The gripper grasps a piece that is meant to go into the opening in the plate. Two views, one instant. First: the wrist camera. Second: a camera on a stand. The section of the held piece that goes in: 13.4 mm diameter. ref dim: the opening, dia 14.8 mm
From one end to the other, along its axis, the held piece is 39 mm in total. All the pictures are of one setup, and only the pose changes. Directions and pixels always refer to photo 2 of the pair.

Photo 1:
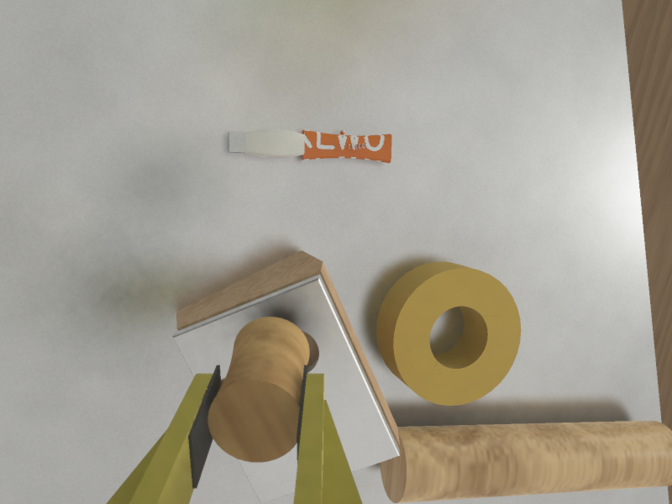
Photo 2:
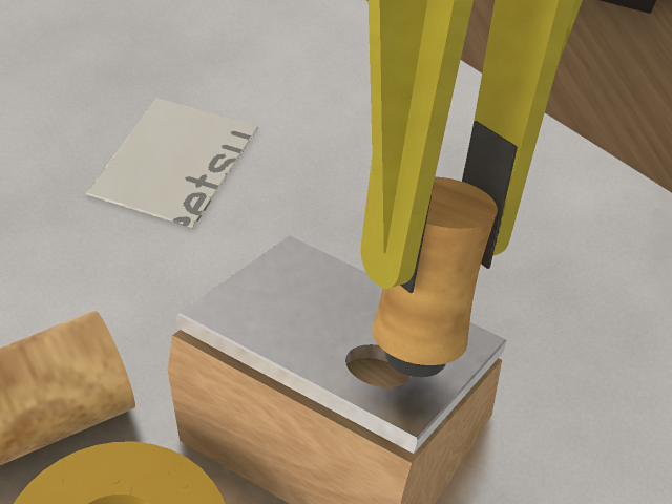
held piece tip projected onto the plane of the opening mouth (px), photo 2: [411, 373]
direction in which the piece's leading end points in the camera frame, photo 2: [-0.12, 0.84, 0.52]
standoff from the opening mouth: 4.1 mm

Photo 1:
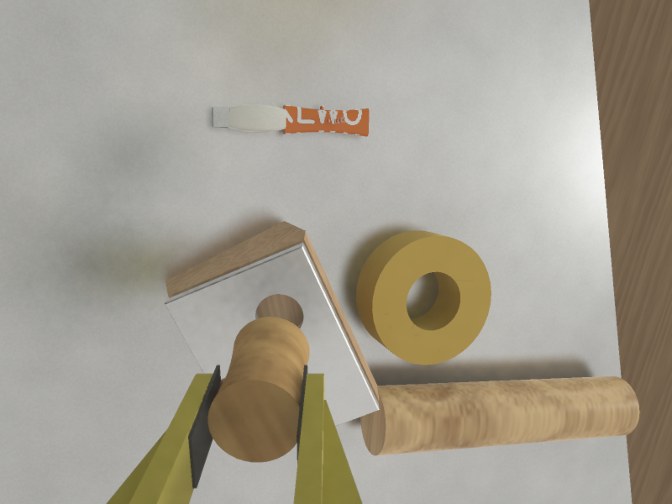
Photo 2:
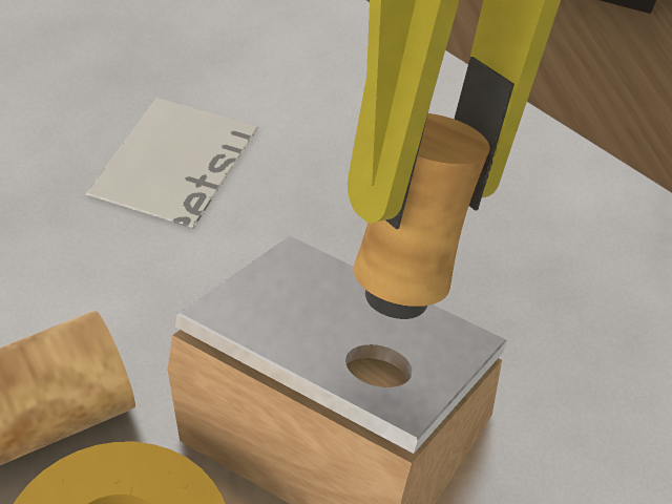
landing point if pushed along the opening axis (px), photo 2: [378, 365]
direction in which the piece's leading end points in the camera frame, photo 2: [-0.18, 0.83, 0.53]
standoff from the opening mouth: 17.3 mm
